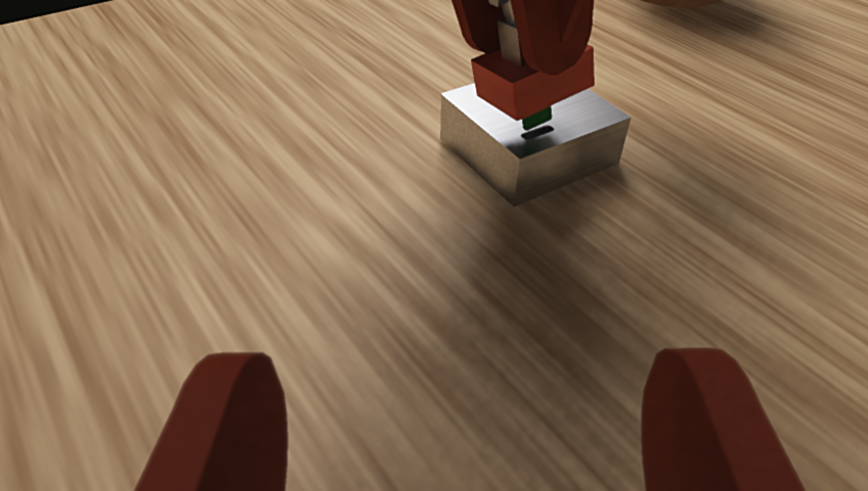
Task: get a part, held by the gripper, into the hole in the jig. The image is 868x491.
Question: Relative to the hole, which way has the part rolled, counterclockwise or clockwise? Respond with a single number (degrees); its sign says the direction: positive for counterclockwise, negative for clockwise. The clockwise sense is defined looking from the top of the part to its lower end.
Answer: -3

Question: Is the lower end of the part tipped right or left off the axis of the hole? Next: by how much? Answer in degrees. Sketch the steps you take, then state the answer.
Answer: Lower end at x=537, y=123
10 mm back along its center line: x=534, y=92
If it were straight, that would be at x=542, y=92
The difference has a component of 7.8 px left
At about 3.68 px/mm, that's 7.8 / 3.68 = 2.1 mm
Its top leans asin(2.1 / 10) = 12° that way, so its lower end points right
So: Right, 12°

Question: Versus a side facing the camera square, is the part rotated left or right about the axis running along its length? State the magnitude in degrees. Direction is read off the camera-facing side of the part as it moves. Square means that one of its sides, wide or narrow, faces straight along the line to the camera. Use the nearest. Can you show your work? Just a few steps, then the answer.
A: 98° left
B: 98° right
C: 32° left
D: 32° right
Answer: Across its lower end, its midline runs from x=524, y=130 to x=550, y=117
Square to the camera, that would run from x=521, y=126 to x=553, y=121
So it's rolled about 32° right
So: D

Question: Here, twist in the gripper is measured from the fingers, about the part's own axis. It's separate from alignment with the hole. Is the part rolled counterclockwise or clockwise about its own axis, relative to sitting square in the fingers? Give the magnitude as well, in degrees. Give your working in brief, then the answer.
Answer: Across its lower end, its midline runs from x=524, y=130 to x=550, y=117
Square in the fingers, that would run from x=526, y=130 to x=549, y=117
So it's rolled about 9° clockwise
So: Clockwise, 9°

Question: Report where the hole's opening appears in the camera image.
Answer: x=537, y=132

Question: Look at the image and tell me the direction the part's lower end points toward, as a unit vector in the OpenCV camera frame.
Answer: [0.19, 0.75, 0.64]

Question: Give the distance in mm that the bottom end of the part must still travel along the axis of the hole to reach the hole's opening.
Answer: 2.8 mm

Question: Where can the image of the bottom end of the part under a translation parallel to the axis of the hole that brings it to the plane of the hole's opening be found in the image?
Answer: x=536, y=132

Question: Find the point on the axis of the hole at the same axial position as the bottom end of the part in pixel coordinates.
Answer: x=538, y=123
